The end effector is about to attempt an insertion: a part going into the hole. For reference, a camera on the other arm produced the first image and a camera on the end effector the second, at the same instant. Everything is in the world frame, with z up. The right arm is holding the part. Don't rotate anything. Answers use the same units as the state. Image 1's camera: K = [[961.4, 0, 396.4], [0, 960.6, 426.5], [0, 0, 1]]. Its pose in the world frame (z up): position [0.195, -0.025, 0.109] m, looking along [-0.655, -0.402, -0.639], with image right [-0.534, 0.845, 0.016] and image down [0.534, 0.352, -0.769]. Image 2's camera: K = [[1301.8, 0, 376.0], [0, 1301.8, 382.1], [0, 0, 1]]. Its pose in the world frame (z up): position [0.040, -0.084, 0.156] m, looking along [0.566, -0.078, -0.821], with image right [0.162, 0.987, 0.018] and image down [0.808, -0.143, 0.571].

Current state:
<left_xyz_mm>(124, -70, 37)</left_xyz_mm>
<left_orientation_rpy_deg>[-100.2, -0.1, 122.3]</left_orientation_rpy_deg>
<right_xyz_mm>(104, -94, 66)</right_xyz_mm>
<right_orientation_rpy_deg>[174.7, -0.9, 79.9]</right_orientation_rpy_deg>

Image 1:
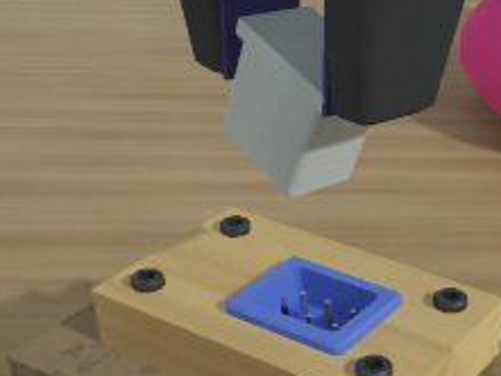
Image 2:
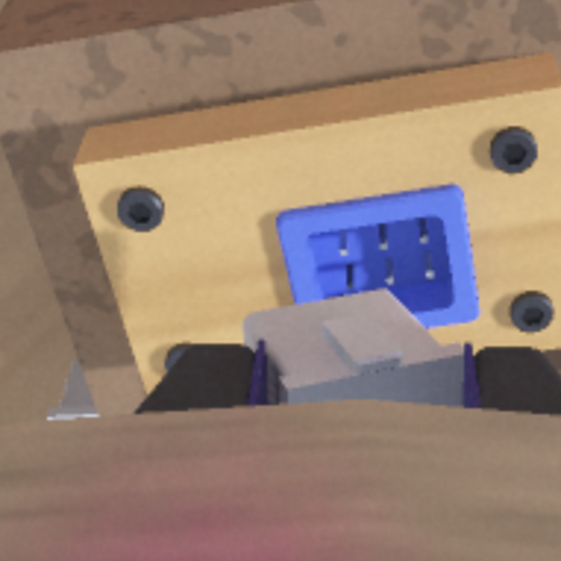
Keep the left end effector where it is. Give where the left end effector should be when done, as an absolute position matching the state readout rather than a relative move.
(124, -70, 37)
